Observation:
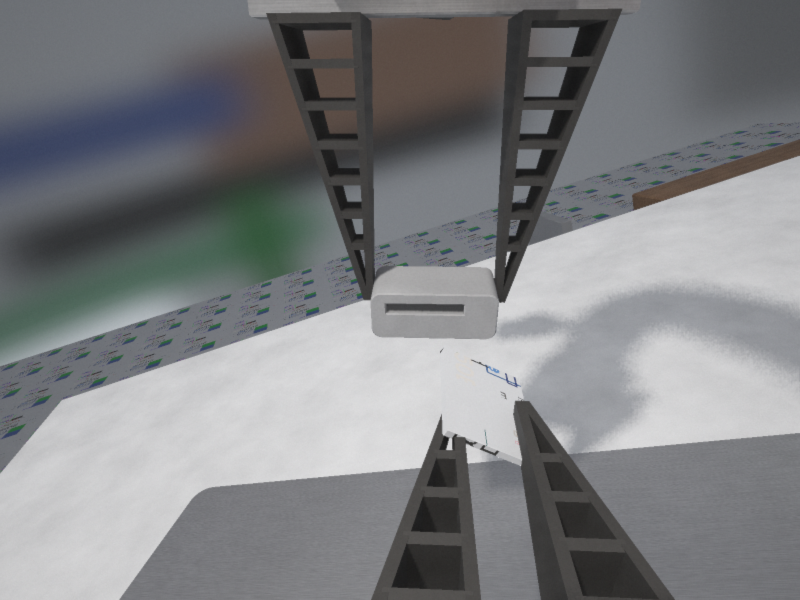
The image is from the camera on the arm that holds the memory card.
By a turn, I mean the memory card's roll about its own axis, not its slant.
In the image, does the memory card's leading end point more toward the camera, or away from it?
away

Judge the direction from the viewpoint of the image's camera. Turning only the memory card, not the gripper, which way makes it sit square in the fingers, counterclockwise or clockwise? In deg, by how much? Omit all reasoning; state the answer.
27° counterclockwise

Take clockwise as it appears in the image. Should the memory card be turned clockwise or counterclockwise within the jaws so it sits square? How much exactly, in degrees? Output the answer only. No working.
27° counterclockwise
